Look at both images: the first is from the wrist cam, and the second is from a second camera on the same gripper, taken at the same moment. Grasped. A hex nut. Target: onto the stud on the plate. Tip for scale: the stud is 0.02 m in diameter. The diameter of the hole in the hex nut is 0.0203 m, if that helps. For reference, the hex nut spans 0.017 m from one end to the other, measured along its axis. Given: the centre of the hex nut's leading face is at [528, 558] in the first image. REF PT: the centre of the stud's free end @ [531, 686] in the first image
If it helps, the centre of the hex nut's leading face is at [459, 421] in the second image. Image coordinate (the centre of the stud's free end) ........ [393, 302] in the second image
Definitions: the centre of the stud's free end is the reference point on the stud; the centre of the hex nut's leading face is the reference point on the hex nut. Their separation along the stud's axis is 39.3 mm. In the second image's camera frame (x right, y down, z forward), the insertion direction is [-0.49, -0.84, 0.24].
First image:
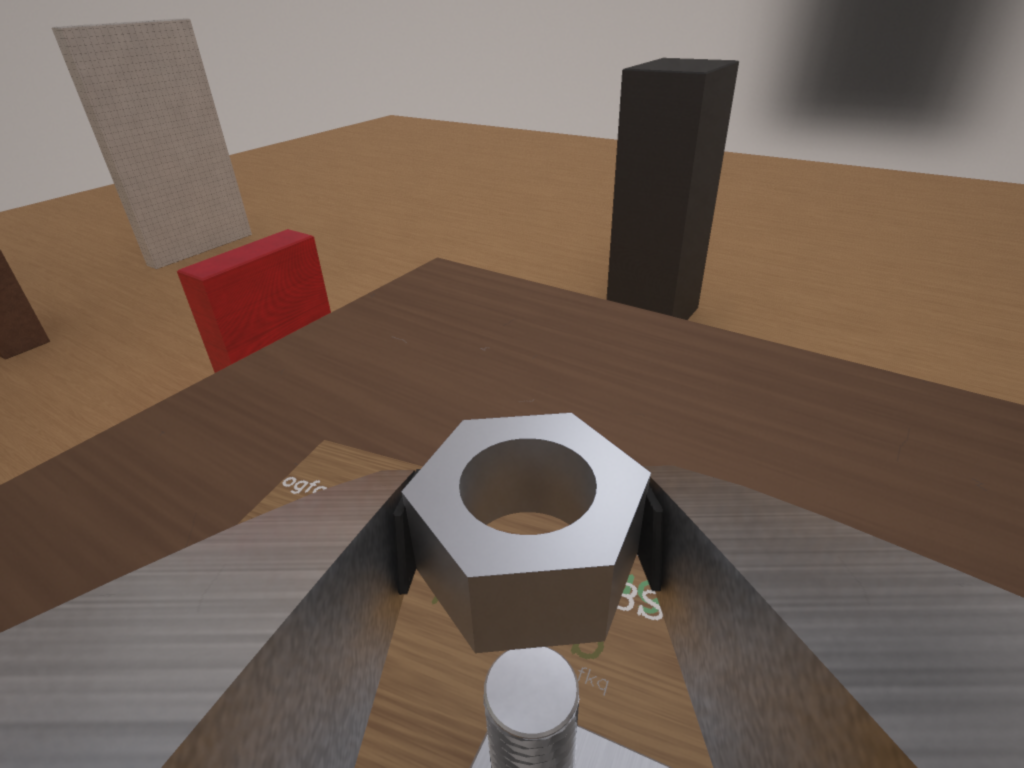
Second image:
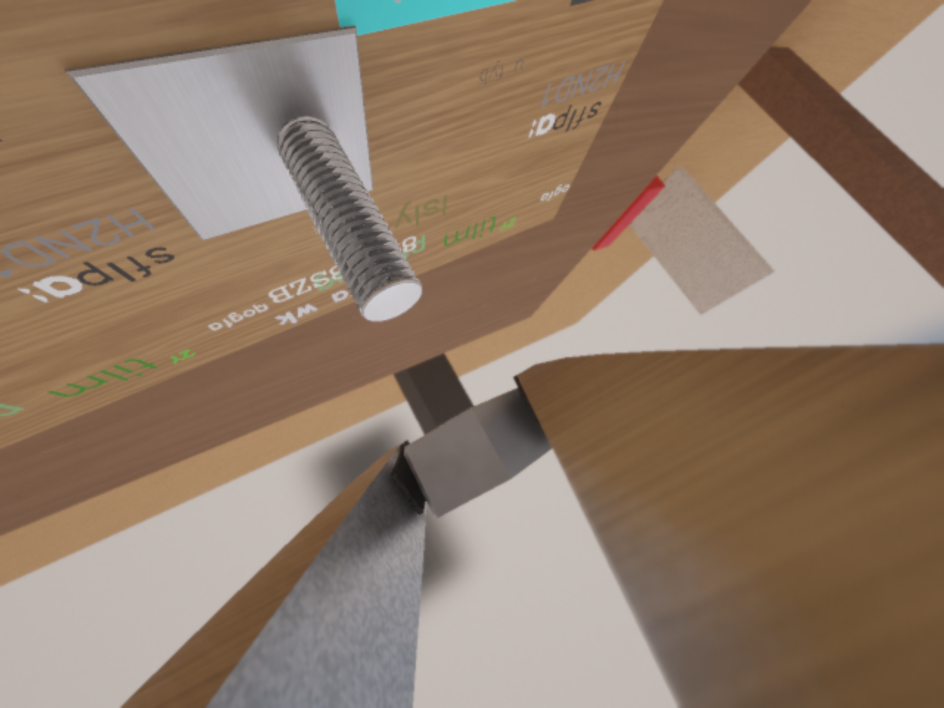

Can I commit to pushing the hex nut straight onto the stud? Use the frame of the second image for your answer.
Yes. It's lined up and straight, so push it straight on.
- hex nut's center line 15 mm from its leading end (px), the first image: [527, 491]
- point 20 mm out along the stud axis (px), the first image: [530, 627]
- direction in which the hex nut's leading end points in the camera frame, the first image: [0.02, 0.82, 0.57]
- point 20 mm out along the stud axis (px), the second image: [425, 360]
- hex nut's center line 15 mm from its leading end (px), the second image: [486, 474]
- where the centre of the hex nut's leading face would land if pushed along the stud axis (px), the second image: [393, 302]
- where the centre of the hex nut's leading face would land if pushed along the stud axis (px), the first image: [530, 686]
